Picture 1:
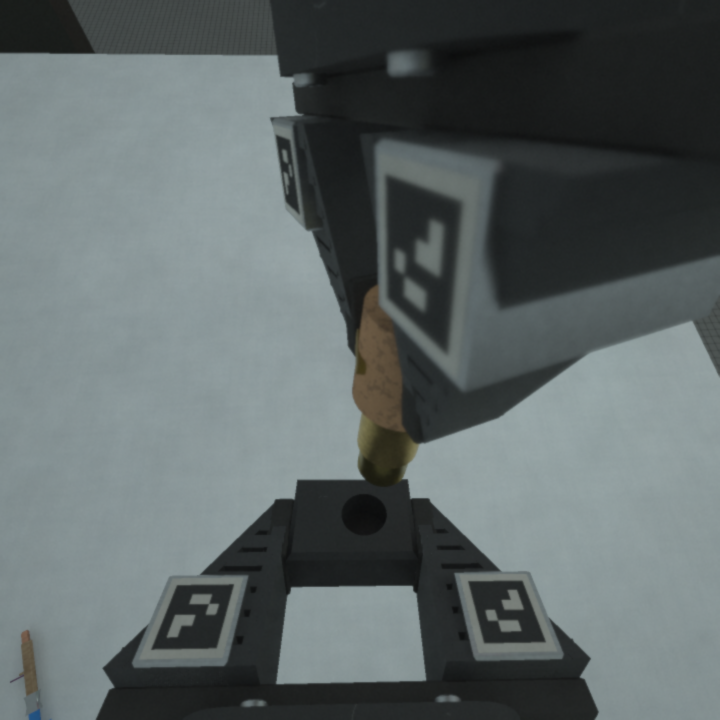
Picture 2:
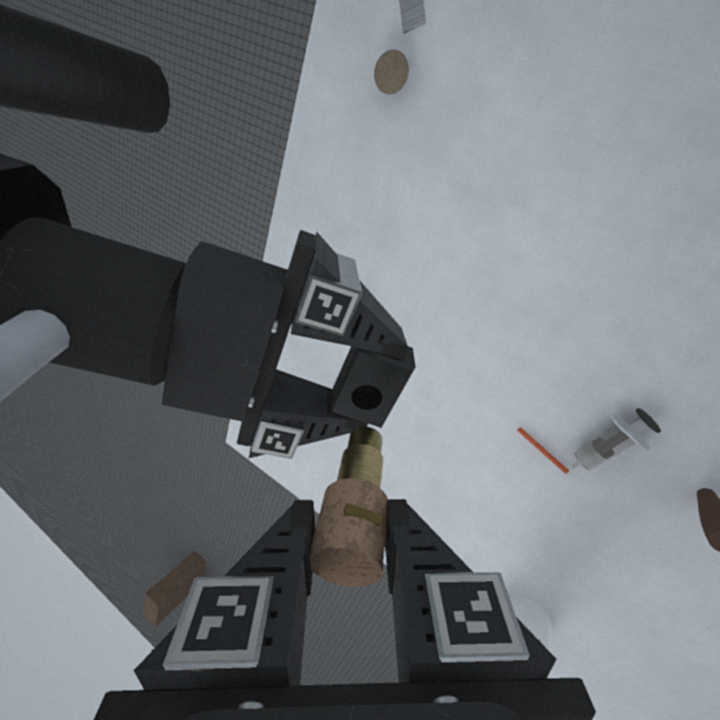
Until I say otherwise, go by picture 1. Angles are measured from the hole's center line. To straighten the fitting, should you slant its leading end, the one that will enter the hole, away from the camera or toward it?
toward
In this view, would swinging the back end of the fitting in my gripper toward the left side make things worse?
No
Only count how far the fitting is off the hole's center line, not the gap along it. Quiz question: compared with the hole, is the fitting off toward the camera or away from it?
Away from it
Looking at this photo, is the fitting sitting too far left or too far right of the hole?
It's sitting too far right.
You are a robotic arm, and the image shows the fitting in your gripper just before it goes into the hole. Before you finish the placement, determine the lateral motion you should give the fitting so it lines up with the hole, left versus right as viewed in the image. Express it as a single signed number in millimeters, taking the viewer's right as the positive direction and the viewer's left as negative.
-4 mm
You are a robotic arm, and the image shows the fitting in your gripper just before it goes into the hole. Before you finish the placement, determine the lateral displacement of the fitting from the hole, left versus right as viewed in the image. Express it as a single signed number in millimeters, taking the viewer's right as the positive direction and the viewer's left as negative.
+4 mm
